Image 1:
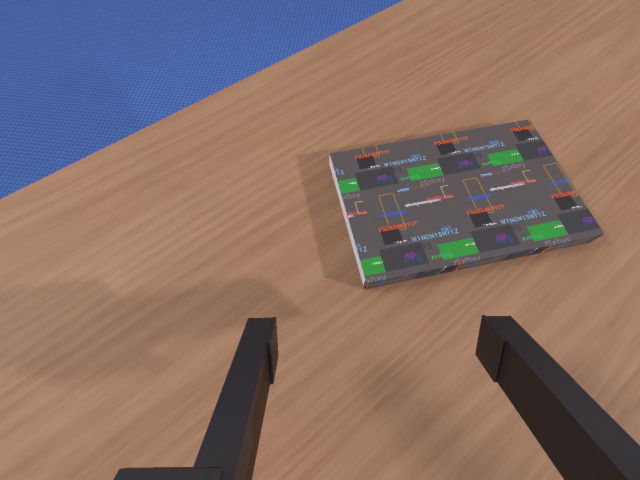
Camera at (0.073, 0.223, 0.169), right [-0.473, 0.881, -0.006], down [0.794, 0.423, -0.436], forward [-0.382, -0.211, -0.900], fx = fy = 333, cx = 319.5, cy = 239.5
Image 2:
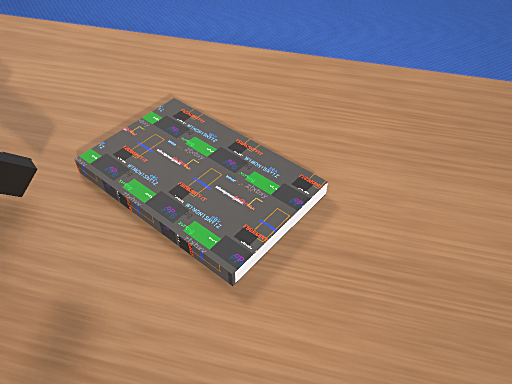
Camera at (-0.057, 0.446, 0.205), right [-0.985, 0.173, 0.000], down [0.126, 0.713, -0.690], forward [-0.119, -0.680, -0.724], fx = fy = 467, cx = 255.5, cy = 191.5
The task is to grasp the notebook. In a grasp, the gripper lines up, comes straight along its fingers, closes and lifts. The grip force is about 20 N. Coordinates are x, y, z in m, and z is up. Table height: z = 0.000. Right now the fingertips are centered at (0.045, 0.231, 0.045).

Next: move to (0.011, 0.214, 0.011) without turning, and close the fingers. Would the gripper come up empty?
Yes

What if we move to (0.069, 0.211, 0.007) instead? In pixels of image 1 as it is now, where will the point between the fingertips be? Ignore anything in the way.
(303, 377)
